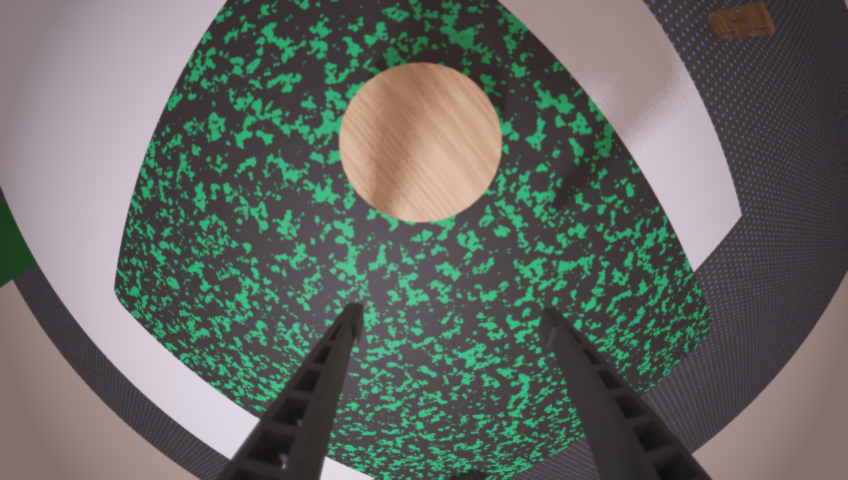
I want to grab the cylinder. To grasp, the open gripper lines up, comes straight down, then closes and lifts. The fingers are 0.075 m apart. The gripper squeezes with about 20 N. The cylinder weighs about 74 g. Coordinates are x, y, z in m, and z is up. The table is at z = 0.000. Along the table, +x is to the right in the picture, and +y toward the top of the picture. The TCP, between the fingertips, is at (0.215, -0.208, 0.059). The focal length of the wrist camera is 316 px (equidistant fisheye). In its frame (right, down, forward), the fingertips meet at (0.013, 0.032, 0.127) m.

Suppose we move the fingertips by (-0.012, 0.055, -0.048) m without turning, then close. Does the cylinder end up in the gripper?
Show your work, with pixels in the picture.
Open fingertips: (350, 163) and (501, 169)
Their height above the table: 0.011 m
Way in: clear.
The fingers overlap it by 0.023 m from their tips.
Width at the pads: 0.066 m
Once gripped, the pads press on it about 15° from head-on.
Weight: about 74 g
Center of mass: (420, 141), 0.012 m horizontally from the middle of where it's gripped
The pads can hold that.
Answer: Yes.
